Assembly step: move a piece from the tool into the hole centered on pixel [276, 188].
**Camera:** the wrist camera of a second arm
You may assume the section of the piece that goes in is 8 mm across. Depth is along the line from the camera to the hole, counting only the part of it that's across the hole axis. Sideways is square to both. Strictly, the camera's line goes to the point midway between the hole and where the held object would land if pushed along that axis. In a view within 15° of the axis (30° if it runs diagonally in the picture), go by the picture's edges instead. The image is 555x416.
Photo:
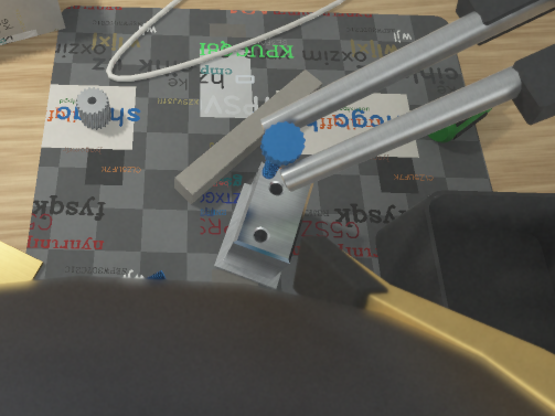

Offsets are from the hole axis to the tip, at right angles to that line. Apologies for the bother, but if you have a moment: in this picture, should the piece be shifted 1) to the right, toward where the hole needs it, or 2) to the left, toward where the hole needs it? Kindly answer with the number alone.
1

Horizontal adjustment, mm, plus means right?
9 mm

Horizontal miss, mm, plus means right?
-9 mm

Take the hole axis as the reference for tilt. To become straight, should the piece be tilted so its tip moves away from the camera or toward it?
It should be tilted so its tip moves toward the camera.

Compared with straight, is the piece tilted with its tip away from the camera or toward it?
It's tilted with its tip away from the camera.

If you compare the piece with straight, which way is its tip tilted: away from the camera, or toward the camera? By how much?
Away from the camera, 11 degrees

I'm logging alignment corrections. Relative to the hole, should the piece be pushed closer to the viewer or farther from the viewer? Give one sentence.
It should be pushed farther from the viewer.

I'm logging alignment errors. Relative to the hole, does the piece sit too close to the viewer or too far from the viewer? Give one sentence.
It sits too close to the viewer.
